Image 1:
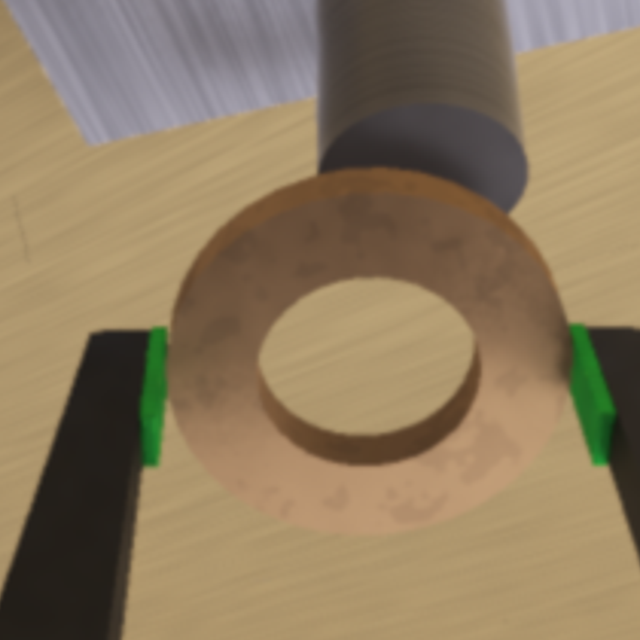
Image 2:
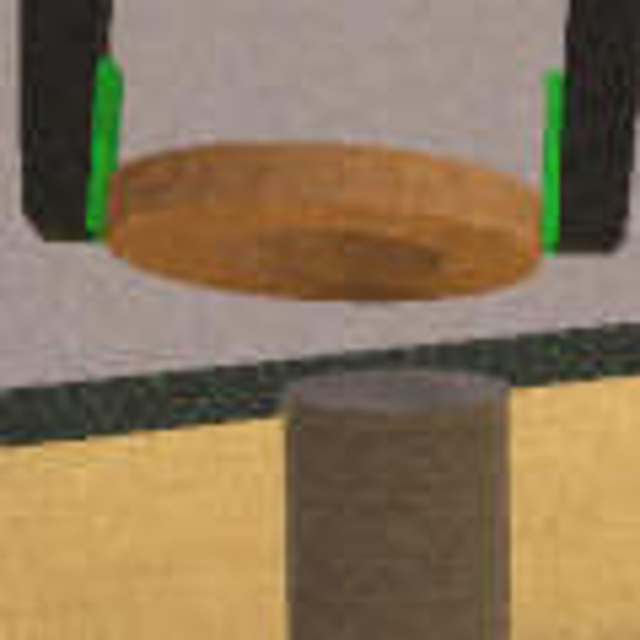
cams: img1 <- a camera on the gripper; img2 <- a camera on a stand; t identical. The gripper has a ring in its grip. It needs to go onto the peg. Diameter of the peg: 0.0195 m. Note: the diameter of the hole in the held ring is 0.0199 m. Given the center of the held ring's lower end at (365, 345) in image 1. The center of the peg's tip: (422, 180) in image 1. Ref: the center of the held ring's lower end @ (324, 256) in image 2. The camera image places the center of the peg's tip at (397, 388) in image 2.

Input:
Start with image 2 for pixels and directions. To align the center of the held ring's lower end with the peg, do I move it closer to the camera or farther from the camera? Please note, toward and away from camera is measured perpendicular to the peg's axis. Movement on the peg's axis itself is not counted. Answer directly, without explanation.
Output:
farther
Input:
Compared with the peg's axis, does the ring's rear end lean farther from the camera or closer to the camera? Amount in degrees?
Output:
21° farther
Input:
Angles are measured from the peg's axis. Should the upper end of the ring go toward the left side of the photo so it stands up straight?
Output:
Yes
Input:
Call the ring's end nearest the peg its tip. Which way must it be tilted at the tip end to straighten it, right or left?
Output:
right
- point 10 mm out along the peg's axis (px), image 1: (427, 263)
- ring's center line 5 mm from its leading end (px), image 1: (368, 375)
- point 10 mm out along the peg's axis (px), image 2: (396, 274)
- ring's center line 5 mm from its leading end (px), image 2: (327, 198)
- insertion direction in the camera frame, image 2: [-0.01, 0.99, 0.16]
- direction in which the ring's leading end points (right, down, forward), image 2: [-0.02, 0.98, -0.22]
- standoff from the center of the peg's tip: 13 mm
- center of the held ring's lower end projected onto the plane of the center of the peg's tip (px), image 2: (326, 407)
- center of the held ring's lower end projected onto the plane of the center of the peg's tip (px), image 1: (362, 240)
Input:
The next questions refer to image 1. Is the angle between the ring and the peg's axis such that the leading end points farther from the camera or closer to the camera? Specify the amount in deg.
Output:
22° farther
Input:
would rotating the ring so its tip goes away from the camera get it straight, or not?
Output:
no
